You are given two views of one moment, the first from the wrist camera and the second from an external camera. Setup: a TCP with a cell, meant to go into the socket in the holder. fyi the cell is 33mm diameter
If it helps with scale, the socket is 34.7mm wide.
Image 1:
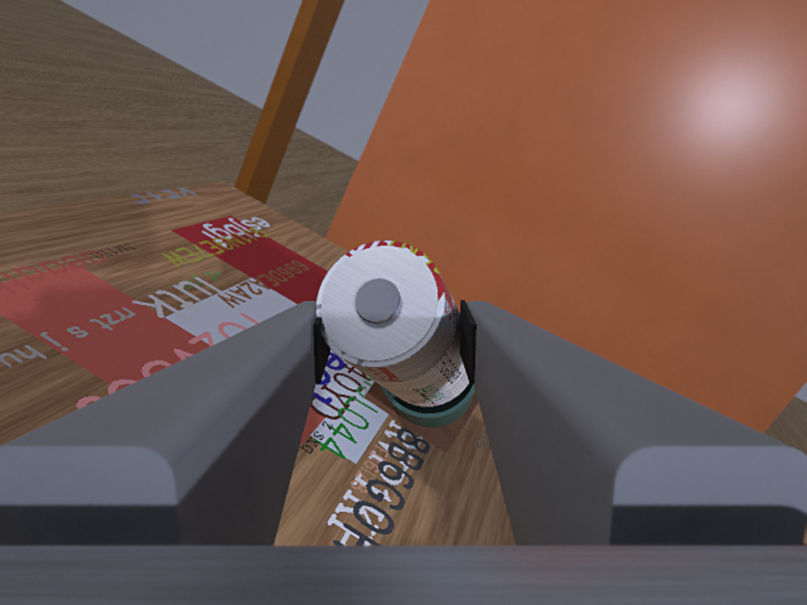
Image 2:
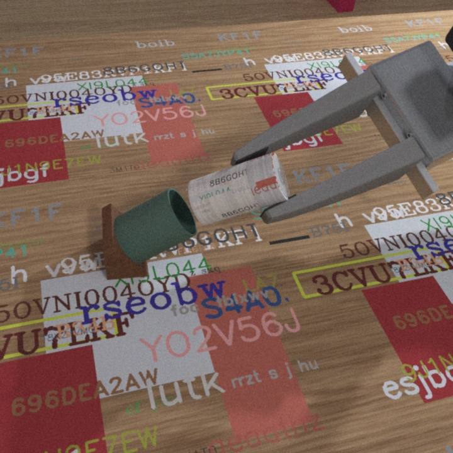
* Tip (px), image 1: (428, 357)
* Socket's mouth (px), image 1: (428, 364)
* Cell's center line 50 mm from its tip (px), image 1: (389, 314)
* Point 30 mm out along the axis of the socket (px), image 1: (425, 347)
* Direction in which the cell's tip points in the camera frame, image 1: [0.25, 0.33, 0.91]
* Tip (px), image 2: (198, 203)
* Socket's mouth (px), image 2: (182, 211)
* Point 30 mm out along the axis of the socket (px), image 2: (219, 192)
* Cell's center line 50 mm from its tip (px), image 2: (265, 181)
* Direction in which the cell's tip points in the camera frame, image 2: [-0.91, 0.28, 0.32]
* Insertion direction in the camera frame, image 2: [-0.86, 0.44, 0.25]
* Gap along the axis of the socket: 13 mm
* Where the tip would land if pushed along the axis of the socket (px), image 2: (182, 211)
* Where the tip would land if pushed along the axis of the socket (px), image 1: (429, 364)
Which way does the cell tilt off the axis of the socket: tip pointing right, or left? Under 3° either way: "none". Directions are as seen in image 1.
Right
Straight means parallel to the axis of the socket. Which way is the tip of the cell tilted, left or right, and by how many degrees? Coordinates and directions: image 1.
Right, 10 degrees
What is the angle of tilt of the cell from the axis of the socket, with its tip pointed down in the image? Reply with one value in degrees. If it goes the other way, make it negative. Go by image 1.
3
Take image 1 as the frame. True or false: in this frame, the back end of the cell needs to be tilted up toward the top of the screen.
False
